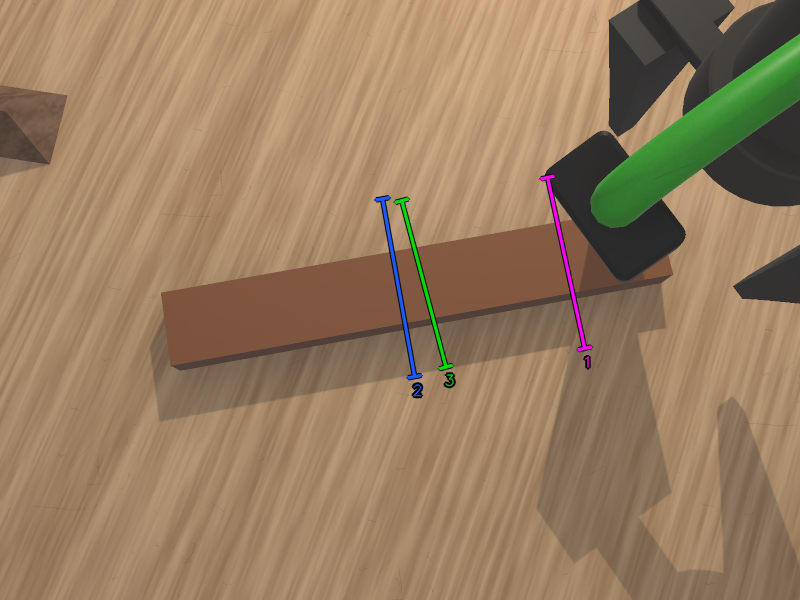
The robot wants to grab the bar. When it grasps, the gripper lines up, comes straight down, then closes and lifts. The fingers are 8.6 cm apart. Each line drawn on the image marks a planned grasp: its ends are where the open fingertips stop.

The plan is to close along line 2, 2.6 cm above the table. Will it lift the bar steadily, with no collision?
No.
